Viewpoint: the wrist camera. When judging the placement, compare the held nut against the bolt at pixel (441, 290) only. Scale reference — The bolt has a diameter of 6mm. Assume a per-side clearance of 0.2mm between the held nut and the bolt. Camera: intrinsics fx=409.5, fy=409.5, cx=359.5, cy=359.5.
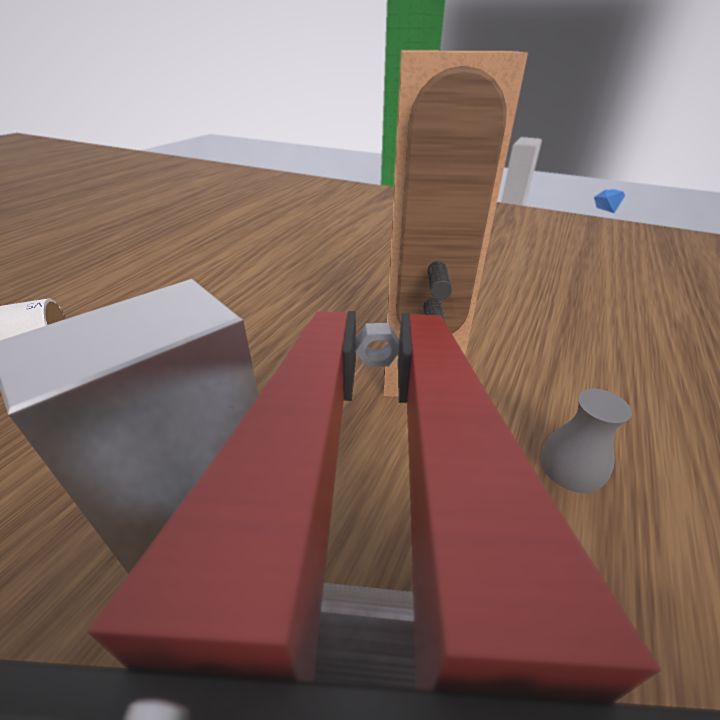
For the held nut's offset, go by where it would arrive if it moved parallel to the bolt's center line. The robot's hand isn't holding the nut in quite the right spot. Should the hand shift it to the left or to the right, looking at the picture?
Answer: It should shift it to the right.

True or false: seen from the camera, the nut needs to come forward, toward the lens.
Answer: True

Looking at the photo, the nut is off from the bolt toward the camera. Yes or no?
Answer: No

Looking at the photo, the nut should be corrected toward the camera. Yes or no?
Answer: Yes

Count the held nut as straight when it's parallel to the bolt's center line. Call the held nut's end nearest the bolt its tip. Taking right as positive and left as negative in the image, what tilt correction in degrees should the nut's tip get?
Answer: 6°

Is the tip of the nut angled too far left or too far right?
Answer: Too far left

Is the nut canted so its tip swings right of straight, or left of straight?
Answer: Left
